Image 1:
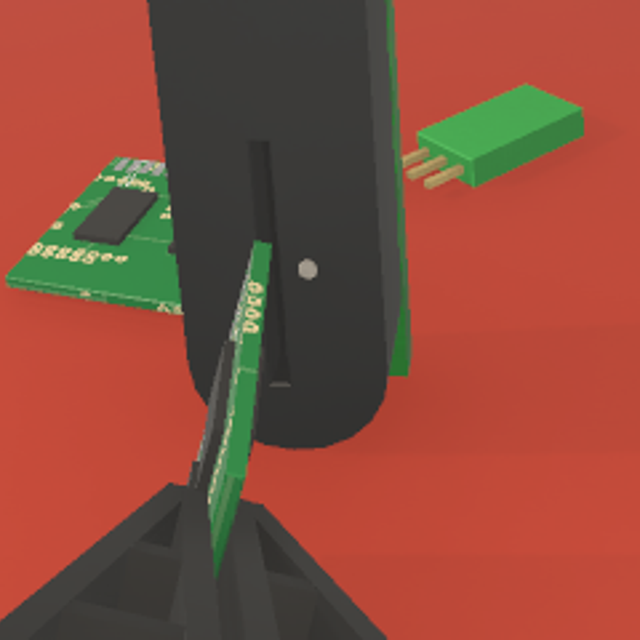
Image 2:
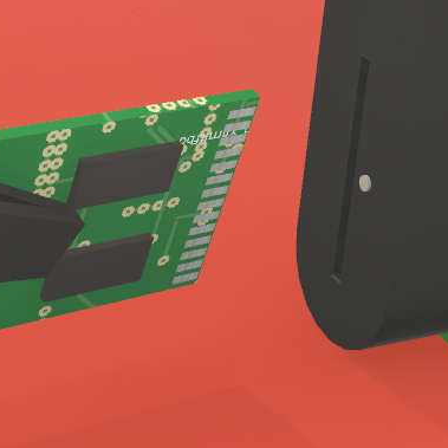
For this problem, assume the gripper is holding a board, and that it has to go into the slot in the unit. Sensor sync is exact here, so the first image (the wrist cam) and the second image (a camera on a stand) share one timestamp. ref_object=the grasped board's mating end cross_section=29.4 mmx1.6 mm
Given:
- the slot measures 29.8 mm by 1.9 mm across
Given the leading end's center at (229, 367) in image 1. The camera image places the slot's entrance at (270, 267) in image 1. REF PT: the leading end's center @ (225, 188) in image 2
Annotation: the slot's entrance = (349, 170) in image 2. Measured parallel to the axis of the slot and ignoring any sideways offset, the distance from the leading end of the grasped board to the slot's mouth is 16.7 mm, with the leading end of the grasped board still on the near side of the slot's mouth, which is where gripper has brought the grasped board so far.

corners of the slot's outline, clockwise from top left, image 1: (249, 141), (268, 142), (289, 384), (271, 384)
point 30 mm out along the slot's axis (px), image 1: (213, 446)
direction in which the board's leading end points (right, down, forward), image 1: [0.09, -0.39, 0.91]
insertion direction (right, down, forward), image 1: [0.20, -0.39, 0.90]
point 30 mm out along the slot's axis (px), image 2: (128, 199)
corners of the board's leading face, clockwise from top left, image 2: (254, 88), (261, 96), (197, 282), (190, 274)
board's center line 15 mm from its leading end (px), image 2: (117, 210)
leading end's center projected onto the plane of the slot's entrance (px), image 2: (343, 173)
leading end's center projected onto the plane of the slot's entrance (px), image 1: (259, 273)
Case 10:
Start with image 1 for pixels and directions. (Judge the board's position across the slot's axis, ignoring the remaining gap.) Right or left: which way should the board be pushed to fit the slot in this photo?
It should be pushed to the right.
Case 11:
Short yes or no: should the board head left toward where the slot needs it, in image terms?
No
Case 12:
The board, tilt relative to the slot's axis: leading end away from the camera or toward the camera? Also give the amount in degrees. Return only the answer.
away, 2°
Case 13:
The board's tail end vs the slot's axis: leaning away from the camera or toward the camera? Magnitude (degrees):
toward, 2°
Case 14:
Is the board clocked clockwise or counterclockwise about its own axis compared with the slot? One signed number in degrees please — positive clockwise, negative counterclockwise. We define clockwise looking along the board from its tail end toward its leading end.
17
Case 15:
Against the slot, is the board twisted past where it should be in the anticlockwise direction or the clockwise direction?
clockwise
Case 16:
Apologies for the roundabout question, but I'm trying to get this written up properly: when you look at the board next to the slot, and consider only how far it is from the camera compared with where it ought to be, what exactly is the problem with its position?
It's too far from the camera
